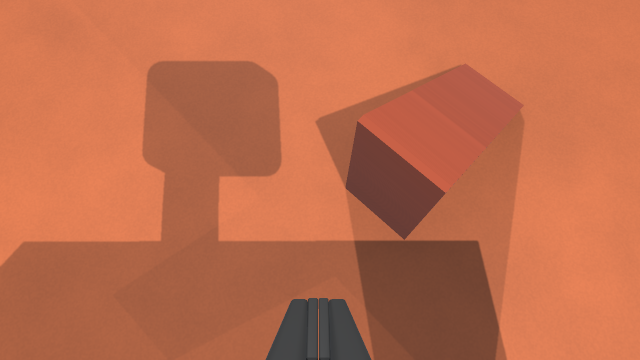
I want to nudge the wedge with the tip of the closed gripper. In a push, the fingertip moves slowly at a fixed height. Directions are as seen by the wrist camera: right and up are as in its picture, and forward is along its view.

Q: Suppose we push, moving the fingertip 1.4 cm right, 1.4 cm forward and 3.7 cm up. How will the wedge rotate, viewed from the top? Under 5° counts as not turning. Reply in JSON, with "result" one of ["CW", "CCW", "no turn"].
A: {"result": "CW"}

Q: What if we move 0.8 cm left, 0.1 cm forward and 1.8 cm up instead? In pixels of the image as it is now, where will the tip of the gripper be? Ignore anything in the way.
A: (283, 231)

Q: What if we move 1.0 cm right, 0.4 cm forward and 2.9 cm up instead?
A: (362, 185)
